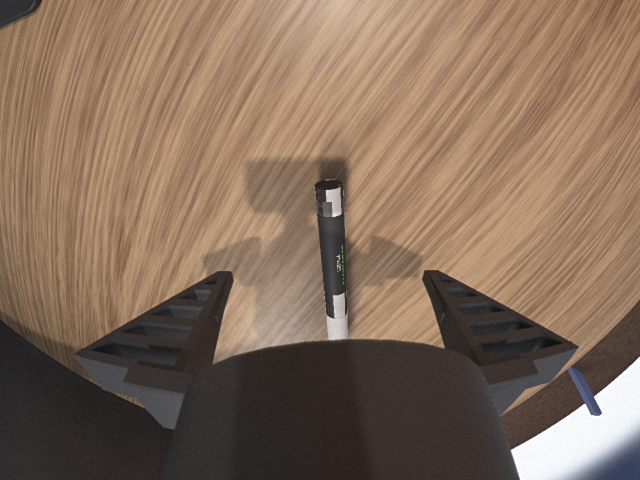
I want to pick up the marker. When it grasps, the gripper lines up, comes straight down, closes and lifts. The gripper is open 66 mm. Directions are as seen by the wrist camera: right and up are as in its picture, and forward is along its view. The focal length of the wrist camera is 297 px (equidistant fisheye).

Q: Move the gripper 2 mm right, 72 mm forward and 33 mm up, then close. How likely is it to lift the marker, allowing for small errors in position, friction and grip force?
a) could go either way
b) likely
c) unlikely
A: b

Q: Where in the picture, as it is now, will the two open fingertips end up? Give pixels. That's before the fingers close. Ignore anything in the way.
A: (271, 204) and (384, 204)
